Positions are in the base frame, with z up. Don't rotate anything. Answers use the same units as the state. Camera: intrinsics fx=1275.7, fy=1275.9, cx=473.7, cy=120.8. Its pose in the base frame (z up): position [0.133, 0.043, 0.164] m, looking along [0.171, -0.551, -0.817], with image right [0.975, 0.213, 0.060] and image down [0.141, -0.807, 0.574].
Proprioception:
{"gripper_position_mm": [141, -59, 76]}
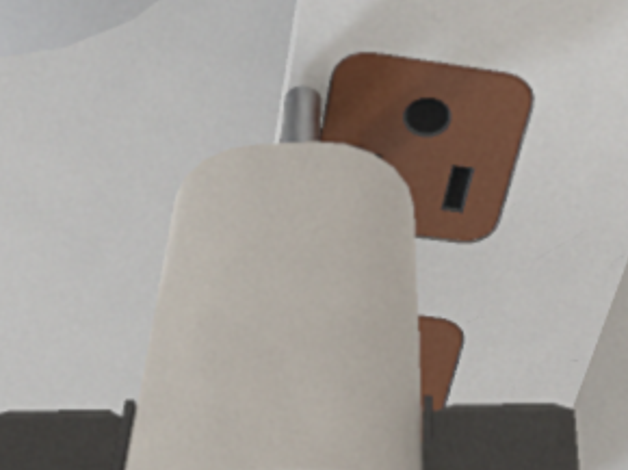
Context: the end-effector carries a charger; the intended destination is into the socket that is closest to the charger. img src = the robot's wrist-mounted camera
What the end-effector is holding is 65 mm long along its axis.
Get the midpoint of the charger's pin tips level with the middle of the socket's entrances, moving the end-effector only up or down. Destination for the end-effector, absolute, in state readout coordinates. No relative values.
[141, -59, 75]
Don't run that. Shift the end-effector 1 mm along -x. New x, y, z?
[140, -59, 76]
